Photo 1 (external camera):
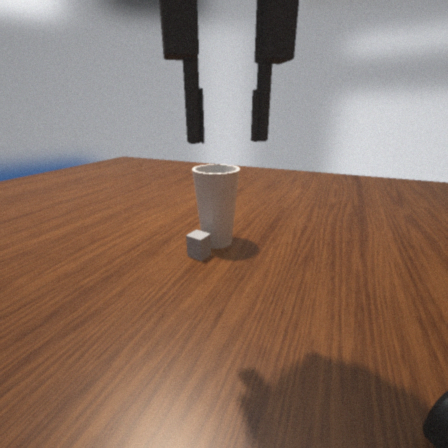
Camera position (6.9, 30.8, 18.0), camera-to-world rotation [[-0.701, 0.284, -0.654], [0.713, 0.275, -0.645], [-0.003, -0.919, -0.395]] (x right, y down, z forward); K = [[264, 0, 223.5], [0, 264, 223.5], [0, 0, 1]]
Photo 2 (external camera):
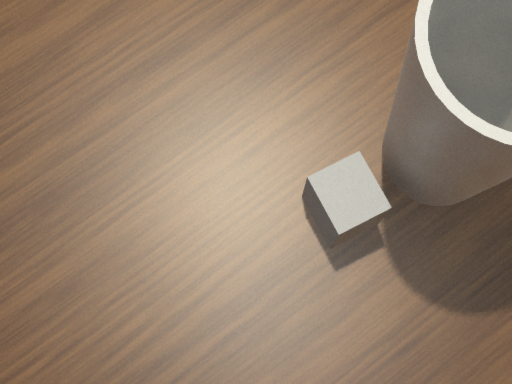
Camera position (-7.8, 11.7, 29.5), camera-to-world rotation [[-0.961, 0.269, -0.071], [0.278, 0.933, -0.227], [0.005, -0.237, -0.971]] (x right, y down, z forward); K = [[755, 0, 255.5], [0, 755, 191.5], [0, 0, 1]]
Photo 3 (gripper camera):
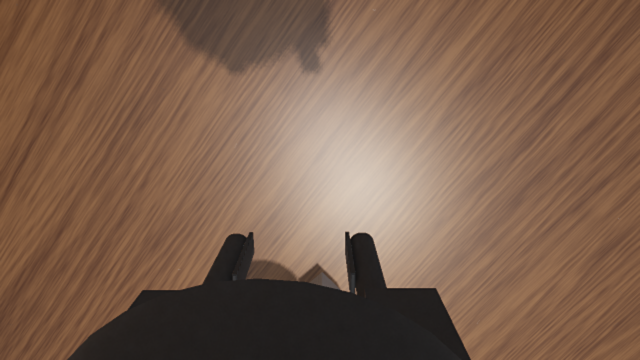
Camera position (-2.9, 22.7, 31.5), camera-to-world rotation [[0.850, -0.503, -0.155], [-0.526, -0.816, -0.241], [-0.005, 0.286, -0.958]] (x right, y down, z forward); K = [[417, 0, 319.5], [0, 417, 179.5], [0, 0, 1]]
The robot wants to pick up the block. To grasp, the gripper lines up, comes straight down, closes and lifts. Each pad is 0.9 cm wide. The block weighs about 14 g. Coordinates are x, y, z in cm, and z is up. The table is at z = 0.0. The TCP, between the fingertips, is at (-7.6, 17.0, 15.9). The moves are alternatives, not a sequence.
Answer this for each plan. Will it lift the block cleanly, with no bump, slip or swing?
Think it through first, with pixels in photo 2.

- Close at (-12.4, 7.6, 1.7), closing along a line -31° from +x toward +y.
Open fingertips: (290, 220) and (387, 245)
Their height above the table: 1.7 cm
Way in: clear.
The fingers overlap it by 1.4 cm from their tips.
They meet a corner or a slope.
That's too steep for friction to hold.
Answer: No

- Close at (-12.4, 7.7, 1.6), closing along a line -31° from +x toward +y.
Open fingertips: (292, 224) and (388, 249)
Their height above the table: 1.6 cm
Way in: clear.
The fingers overlap it by 1.5 cm from their tips.
They meet a corner or a slope.
That's too steep for friction to hold.
Answer: No
